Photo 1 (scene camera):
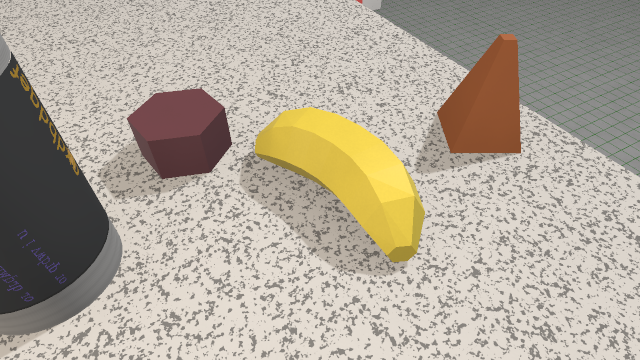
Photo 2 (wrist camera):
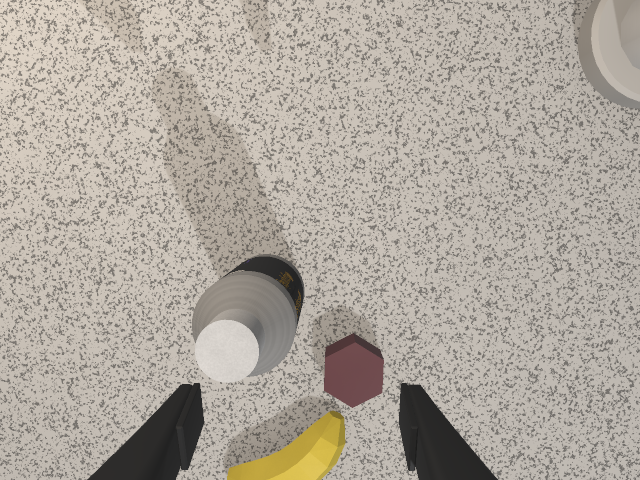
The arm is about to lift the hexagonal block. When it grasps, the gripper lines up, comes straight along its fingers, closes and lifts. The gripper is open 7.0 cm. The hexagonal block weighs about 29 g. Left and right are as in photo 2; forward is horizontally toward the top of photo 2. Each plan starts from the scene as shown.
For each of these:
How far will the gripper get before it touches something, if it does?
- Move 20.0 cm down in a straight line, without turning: About 3.7 cm
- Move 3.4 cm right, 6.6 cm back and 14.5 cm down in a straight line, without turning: All the way
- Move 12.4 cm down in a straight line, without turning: About 3.7 cm
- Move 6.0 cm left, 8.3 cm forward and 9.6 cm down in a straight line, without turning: All the way
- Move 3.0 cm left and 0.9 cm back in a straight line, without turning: All the way
